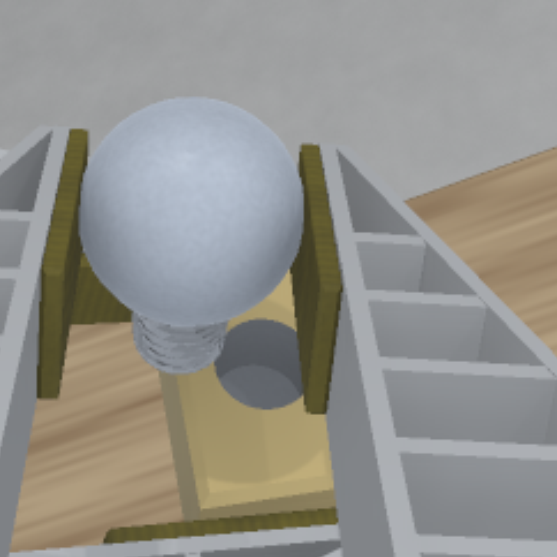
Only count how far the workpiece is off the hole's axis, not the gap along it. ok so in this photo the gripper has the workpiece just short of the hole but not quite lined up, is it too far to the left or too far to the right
too far to the left
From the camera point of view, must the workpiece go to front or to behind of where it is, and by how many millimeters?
To front, 1 mm
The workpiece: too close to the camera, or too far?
Too far
